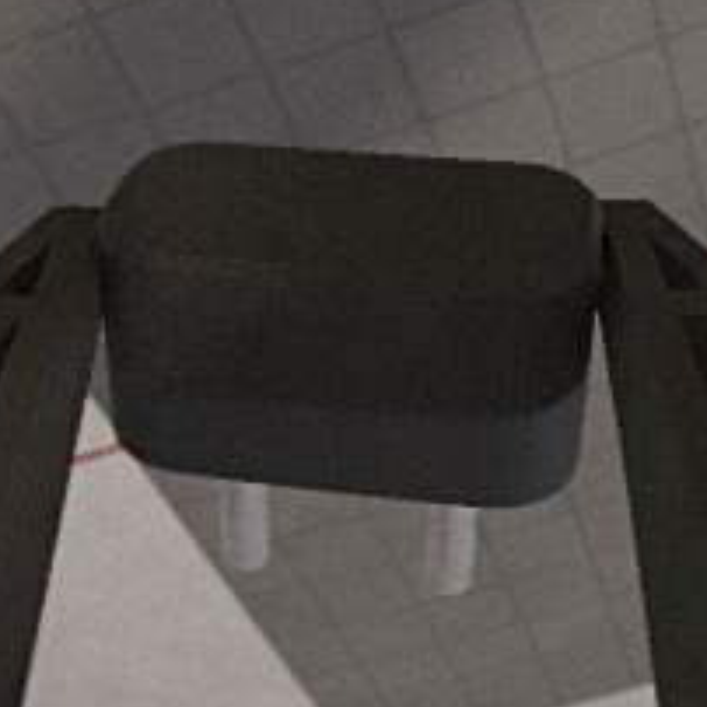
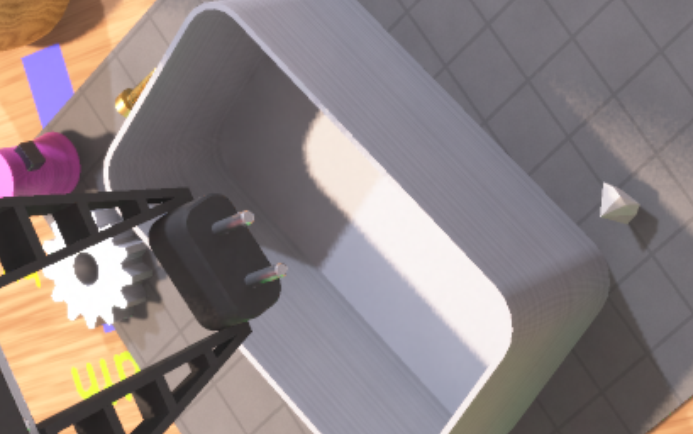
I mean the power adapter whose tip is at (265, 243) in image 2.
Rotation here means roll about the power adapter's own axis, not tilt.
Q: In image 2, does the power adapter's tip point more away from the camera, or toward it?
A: toward

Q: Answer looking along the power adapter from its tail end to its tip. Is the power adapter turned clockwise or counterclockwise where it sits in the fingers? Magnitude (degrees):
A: clockwise, 9.6 deg

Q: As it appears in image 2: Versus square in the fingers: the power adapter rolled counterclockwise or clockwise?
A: counterclockwise

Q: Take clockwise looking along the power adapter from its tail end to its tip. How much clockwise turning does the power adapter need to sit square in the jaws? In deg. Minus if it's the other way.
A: -9.6
